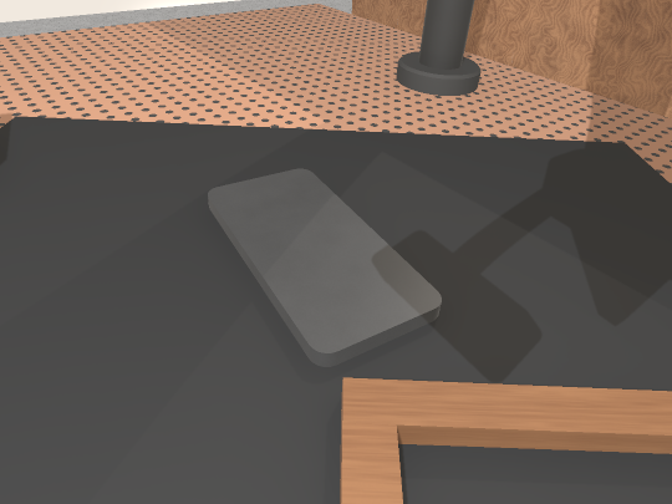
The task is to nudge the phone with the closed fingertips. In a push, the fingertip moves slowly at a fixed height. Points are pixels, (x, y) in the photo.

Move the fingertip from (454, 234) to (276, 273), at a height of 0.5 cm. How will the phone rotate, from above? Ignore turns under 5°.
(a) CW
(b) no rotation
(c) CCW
a
